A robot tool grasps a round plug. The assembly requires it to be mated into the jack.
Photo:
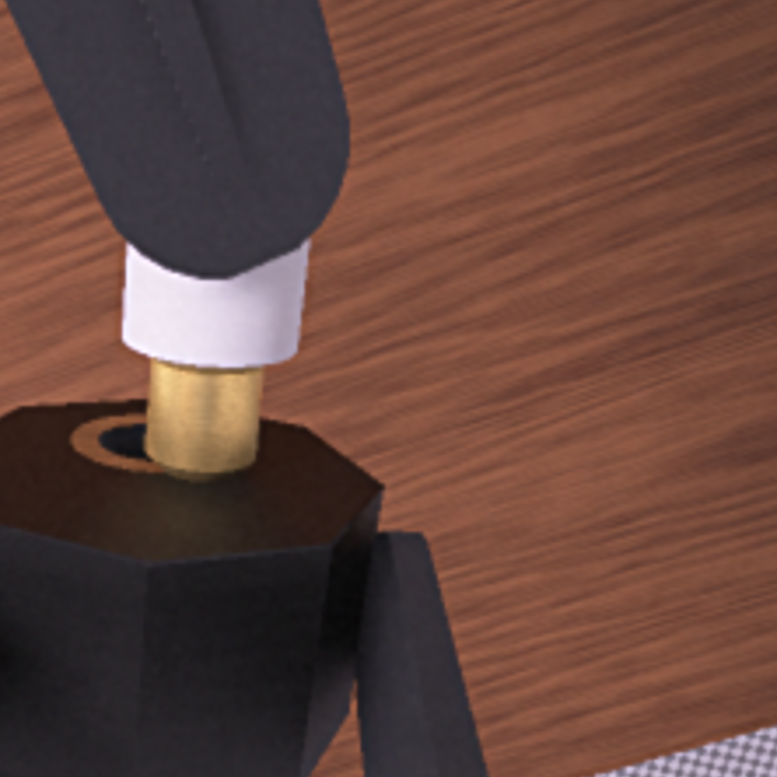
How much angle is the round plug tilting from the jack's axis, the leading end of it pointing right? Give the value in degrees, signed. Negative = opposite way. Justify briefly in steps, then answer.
Leading end at (199, 467)
20 mm back along its center line: (214, 283)
If it were straight, that would be at (214, 283)
The difference has a component of 0.1 px left
At about 9.82 px/mm, that's 0.1 / 9.82 = 0.0 mm
Its back end leans asin(0.0 / 20) = 0° that way
So: 0
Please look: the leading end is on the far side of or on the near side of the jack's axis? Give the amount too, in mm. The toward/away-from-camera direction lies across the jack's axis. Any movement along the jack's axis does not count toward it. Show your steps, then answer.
Leading end at (199, 467), jack at (152, 442)
Gap along the axis ≈ 0.2 mm
Pushed straight in, it lands at (198, 468)
Its miss has a component of 23.0 px to the near side
Scale that way ≈ 3.14 px/mm
Offset = 23.0 / 3.14 = 7.3 mm
So: 7.3 mm to the near side
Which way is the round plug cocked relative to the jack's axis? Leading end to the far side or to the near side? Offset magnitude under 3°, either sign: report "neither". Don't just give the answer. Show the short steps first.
If it were straight, the round plug would be seen about 69° from end-on
It's seen about 69° from end-on
Its back end leans 69 - 69 = 0°
So: neither
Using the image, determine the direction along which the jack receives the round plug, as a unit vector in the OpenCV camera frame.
[-0.05, 0.90, 0.44]
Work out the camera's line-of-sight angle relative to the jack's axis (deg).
70
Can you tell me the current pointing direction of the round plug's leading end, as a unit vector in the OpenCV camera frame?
[-0.05, 0.90, 0.44]
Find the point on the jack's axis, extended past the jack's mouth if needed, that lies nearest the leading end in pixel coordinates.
(152, 441)
